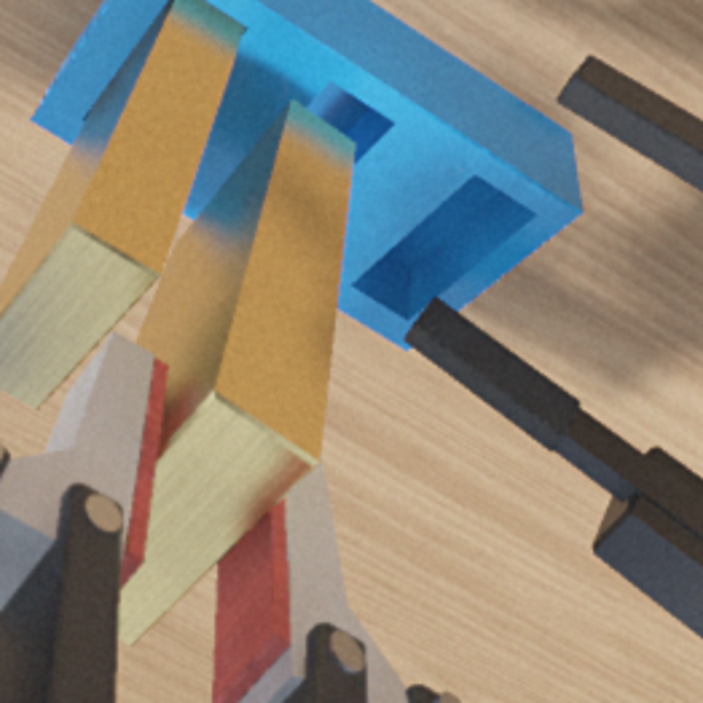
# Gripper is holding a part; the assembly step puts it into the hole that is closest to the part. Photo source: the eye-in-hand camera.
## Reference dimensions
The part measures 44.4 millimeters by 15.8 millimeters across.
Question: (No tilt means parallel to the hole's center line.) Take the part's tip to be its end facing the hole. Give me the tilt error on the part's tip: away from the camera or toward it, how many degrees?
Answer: Away from the camera, 12°

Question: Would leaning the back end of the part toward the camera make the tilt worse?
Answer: Yes

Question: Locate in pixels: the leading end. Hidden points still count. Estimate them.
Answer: [261, 194]

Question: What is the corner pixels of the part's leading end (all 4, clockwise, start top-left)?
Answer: [293, 100], [351, 142], [233, 280], [178, 242]

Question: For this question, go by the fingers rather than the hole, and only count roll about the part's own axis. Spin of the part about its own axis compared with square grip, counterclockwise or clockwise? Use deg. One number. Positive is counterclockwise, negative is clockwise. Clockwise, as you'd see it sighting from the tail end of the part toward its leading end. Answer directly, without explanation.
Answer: 0

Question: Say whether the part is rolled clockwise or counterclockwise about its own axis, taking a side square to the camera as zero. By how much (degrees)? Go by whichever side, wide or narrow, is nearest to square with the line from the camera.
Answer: 21° clockwise

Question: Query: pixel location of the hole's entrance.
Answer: [303, 165]

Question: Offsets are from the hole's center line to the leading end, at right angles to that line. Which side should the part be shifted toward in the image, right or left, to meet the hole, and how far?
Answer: Right, 7 mm

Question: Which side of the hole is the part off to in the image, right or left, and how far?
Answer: Left, 7 mm

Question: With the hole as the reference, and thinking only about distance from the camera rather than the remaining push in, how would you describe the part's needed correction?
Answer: Further from the camera

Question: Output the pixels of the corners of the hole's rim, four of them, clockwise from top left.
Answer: [330, 80], [396, 123], [278, 241], [218, 204]

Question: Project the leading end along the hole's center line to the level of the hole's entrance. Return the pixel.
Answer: [273, 149]

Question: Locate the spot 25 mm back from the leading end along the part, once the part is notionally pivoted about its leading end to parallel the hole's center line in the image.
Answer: [240, 279]

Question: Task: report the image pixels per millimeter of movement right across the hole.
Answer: 4.5

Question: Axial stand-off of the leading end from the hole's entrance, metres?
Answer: 0.015 m
